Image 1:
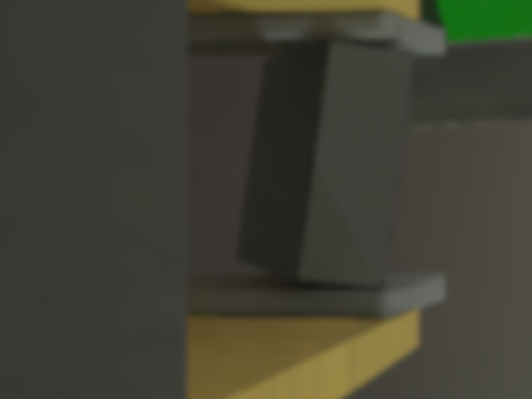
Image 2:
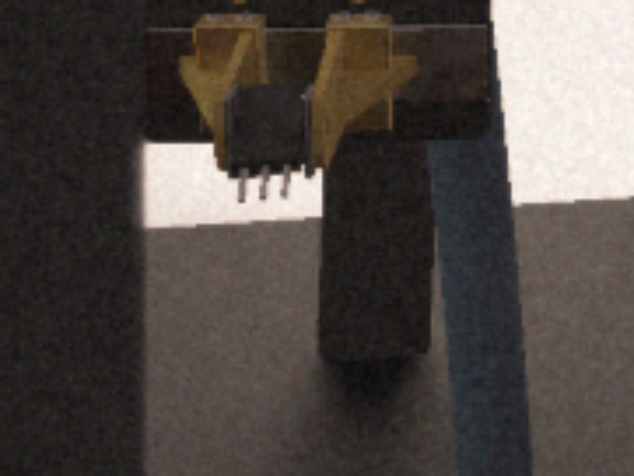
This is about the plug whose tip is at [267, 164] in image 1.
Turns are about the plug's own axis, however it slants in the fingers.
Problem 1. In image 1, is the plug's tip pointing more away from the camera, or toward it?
Away

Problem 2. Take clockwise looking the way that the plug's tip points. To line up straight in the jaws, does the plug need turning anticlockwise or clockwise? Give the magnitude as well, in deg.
Anticlockwise, 8 degrees

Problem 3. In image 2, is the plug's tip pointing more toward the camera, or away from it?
Toward
